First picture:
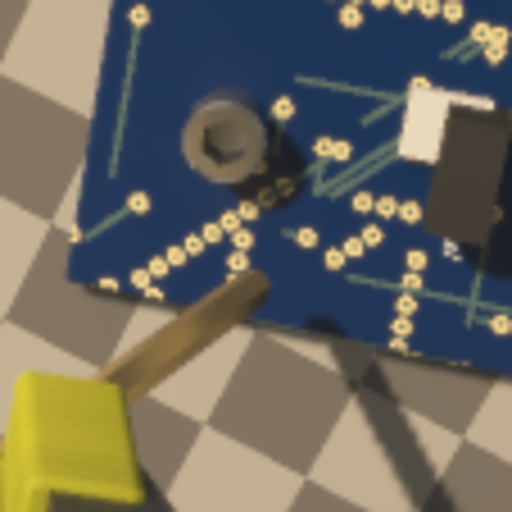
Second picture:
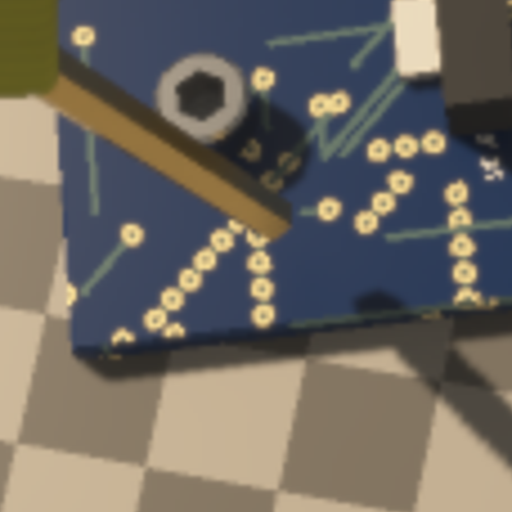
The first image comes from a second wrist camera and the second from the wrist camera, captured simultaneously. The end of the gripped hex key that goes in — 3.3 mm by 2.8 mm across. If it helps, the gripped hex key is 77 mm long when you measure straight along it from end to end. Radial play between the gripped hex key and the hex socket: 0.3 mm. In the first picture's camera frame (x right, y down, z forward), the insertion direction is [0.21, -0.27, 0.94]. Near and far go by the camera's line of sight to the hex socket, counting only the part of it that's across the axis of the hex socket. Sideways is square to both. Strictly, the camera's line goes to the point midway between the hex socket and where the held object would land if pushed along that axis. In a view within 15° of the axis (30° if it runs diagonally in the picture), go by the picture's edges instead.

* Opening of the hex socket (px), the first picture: [223, 143]
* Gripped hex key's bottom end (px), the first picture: [254, 287]
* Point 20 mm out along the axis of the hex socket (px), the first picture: [193, 212]
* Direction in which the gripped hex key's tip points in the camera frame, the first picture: [0.45, -0.22, 0.87]
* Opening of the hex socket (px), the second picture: [200, 95]
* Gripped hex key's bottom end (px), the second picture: [273, 218]
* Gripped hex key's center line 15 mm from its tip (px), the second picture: [180, 159]
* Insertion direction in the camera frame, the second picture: [0.20, 0.15, 0.97]
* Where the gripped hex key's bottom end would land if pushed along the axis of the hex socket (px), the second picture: [278, 230]
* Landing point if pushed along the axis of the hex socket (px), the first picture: [257, 277]

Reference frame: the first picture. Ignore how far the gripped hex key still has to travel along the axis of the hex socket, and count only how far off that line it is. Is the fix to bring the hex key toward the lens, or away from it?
Toward the lens, 9 mm.

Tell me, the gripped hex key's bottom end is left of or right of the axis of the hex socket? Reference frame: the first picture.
Right

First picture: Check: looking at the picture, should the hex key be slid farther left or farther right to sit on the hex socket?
Farther left

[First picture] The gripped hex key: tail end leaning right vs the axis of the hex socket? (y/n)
No

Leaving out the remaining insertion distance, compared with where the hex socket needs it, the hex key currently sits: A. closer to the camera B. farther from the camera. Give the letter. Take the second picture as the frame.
A

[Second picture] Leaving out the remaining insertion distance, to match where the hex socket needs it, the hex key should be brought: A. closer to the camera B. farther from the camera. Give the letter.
B

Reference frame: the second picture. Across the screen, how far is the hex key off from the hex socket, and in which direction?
1 mm to the right

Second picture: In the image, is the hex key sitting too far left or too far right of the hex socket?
Right
